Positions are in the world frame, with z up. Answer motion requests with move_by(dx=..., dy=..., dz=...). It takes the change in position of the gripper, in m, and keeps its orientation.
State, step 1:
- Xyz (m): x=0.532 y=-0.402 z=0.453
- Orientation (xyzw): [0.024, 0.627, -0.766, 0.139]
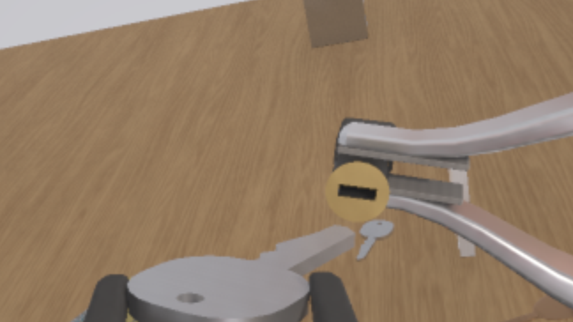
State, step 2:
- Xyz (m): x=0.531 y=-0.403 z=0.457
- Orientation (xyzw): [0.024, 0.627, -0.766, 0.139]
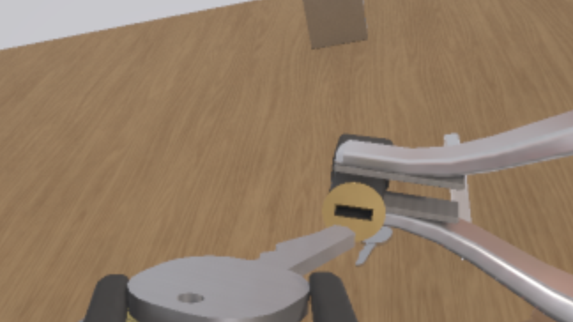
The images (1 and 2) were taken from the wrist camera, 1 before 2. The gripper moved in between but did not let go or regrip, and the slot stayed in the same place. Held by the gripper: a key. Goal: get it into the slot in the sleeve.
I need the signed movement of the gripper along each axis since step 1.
x=-0.001 y=-0.001 z=0.004
